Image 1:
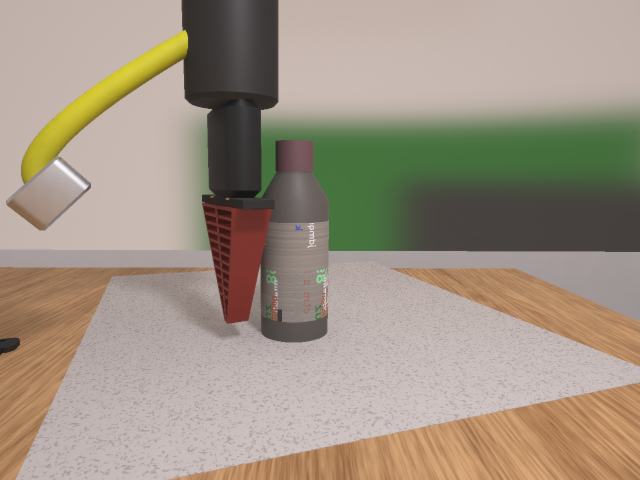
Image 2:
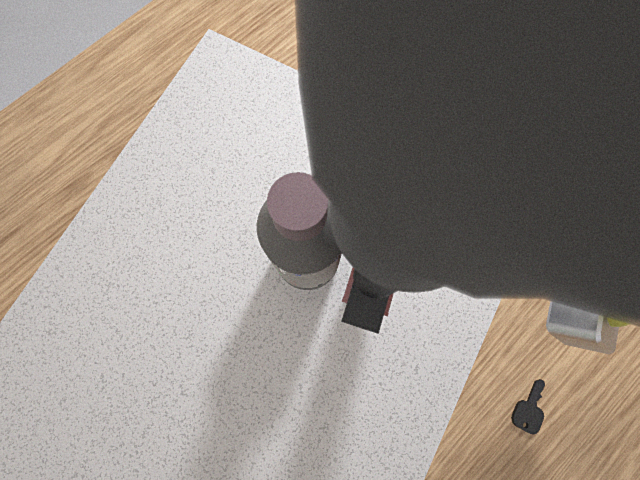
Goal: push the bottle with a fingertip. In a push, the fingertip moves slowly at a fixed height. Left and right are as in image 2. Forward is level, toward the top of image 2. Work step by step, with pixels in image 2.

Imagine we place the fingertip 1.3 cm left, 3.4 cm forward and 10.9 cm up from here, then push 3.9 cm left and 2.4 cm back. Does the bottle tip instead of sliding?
Center of mass: (304, 241)
Path: (361, 175) to (285, 221)
The push is 12.4 cm up, and the edge of the base is 2.6 cm past the center of mass.
Tipping takes table friction over about 0.2, and most tables have more.
Answer: Yes.
